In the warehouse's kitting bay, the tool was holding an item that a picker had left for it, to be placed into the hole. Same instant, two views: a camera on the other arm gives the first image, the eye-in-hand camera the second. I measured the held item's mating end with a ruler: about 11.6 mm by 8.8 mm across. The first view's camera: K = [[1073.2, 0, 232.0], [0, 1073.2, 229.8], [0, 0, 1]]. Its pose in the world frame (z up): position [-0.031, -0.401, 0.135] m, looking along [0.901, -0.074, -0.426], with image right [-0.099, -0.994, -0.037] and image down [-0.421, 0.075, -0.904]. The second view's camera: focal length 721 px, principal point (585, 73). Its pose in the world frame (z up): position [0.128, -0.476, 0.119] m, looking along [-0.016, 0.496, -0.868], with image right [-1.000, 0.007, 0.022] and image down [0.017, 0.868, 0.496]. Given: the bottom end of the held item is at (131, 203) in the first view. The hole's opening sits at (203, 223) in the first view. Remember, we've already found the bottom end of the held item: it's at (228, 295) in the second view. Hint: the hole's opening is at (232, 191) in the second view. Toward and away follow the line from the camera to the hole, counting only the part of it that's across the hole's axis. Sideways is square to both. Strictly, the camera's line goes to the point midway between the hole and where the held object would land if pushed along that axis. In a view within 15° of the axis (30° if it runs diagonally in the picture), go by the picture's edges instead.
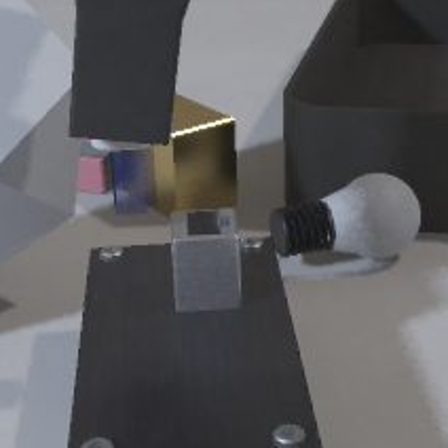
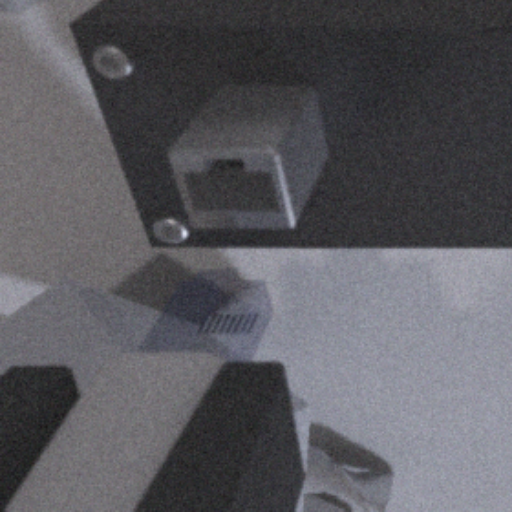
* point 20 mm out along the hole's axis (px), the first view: (198, 134)
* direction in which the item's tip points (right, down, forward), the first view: [0.04, 0.90, 0.42]
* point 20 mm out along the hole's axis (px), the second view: (162, 303)
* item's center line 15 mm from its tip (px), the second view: (179, 386)
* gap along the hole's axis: 5 mm
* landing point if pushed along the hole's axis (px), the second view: (241, 271)
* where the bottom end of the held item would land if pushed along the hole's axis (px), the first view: (132, 223)
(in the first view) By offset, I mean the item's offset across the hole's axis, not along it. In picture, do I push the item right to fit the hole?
Yes
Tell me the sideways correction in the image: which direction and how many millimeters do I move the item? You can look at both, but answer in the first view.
Right, 15 mm
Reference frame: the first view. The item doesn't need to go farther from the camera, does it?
No, it doesn't.
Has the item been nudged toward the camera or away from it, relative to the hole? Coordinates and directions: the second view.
Away from it
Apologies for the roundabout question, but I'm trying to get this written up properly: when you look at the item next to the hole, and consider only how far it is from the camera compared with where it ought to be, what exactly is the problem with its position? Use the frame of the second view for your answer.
It's too far from the camera
